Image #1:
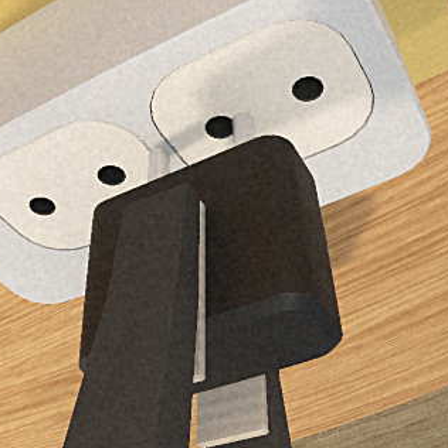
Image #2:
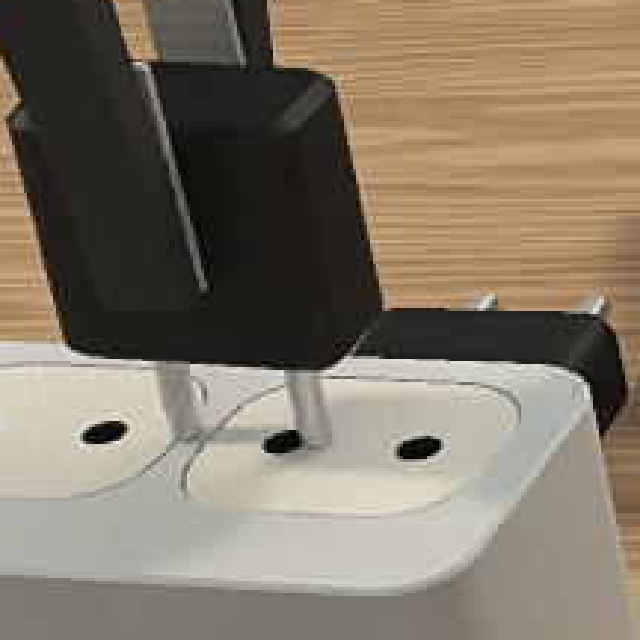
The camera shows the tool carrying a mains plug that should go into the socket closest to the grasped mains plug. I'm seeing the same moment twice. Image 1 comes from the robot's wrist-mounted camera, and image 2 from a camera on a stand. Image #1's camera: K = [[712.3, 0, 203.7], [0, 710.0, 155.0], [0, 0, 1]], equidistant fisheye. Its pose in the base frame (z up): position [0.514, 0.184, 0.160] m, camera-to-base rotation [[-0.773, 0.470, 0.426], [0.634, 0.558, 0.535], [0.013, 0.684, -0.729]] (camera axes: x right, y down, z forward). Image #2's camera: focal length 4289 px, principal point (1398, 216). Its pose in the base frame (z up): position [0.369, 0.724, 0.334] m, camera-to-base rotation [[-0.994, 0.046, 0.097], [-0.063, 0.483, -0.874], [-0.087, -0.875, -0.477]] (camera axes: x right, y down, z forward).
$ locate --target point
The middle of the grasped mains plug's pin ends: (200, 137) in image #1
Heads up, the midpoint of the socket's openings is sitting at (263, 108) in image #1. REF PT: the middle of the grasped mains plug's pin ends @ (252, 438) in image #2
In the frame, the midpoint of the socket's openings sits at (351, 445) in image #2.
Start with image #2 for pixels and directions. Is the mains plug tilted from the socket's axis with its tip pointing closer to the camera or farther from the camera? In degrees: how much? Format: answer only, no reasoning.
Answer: 1° farther
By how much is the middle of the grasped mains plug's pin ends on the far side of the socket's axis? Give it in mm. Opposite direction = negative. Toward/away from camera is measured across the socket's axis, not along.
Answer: 7.6
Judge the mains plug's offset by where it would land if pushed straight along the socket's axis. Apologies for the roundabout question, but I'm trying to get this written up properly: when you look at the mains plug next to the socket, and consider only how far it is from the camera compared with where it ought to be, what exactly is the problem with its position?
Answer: It's too far from the camera
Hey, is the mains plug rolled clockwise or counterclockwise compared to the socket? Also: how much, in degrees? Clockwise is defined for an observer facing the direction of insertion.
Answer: 1° clockwise
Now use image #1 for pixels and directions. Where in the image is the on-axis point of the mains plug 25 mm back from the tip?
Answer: (203, 232)
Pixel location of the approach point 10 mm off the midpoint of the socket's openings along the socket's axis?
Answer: (267, 143)
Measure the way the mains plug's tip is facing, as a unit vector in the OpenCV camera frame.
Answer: [-0.03, -0.68, 0.73]
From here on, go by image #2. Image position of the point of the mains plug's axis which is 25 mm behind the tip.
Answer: (212, 273)
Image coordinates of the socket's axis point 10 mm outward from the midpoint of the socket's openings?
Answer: (336, 379)
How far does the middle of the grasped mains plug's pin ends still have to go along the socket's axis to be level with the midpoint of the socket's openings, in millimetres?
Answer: 0.3 mm
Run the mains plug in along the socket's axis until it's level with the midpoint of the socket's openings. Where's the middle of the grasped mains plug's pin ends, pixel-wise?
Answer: (253, 440)
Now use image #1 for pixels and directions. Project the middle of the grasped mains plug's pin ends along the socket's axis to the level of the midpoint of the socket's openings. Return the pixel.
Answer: (200, 136)
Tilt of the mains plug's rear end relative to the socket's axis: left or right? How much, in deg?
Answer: 1° right
